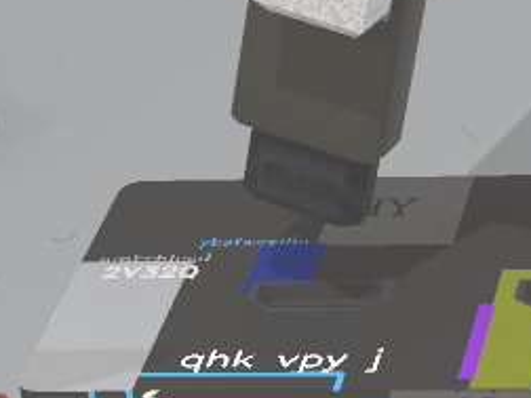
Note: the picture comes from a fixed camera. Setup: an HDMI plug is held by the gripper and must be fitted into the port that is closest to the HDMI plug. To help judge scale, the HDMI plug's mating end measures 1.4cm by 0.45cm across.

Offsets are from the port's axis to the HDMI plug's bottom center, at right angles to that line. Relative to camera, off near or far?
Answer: Near
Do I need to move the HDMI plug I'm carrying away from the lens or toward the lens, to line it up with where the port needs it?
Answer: I need to move it away from the lens.
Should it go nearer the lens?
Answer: No
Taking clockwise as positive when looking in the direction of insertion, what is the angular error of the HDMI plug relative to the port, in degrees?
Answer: 12°
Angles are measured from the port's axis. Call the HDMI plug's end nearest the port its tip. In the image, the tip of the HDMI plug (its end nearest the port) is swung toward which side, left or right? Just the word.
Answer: left
